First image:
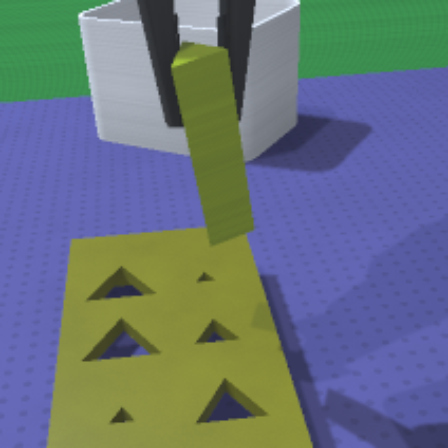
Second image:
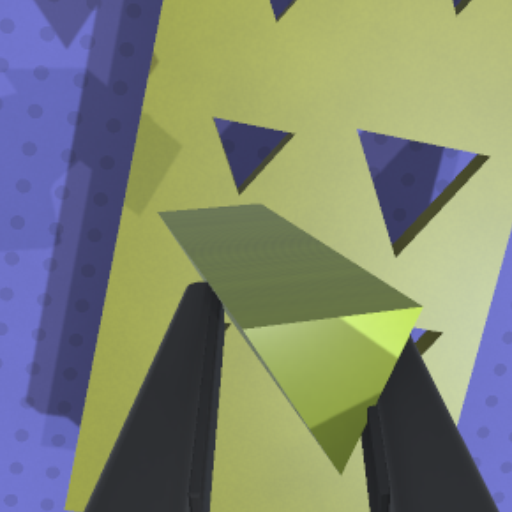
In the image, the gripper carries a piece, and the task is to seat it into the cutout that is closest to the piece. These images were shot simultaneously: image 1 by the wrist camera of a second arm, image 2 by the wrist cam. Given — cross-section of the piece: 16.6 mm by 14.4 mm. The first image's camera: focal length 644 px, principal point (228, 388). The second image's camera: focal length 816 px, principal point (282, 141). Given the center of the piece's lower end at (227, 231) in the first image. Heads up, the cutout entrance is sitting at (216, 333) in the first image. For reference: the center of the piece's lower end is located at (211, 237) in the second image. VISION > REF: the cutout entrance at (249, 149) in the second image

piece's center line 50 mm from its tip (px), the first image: (200, 89)
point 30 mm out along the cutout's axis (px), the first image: (212, 263)
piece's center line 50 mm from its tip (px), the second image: (302, 334)
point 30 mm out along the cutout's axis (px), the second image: (260, 184)
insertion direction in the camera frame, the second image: [-0.10, -0.19, 0.98]
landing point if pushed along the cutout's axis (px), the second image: (208, 182)
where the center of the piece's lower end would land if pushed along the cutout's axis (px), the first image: (231, 319)

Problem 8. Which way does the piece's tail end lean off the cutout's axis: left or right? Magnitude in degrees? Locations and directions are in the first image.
left, 7°

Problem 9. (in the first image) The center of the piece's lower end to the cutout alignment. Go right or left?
left

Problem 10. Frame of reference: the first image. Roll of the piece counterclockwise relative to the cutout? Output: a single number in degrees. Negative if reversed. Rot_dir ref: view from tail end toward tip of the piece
14

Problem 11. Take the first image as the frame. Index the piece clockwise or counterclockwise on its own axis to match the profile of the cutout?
clockwise

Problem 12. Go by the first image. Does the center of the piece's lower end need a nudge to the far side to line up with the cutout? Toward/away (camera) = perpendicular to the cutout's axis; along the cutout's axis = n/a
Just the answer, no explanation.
no

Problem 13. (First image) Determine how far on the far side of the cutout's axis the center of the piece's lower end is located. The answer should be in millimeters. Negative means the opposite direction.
8.9

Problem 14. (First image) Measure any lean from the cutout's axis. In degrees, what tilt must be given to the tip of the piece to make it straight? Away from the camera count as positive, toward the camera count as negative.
-9°

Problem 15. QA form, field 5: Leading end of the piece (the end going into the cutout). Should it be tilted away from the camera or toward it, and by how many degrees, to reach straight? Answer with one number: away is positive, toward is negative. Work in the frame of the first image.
-9°

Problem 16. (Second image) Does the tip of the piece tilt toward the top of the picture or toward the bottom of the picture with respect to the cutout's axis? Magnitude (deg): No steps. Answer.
down, 6°
